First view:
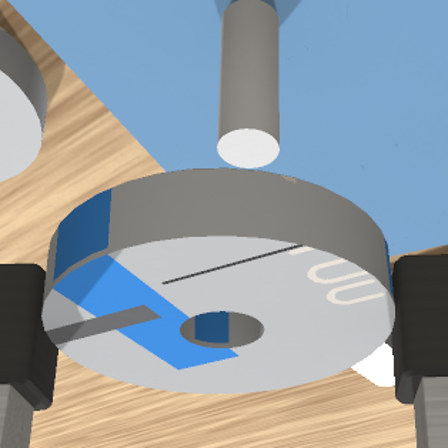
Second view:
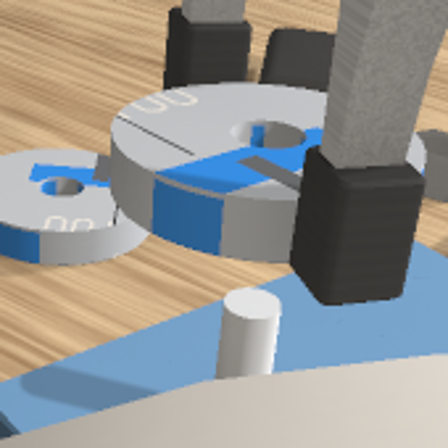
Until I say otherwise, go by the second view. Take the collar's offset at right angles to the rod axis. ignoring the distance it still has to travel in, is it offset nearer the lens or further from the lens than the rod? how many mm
nearer the lens, 3.2 mm
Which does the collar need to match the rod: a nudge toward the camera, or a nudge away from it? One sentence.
It needs a nudge away from the camera.
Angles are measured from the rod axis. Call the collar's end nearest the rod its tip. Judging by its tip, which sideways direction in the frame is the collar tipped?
Right
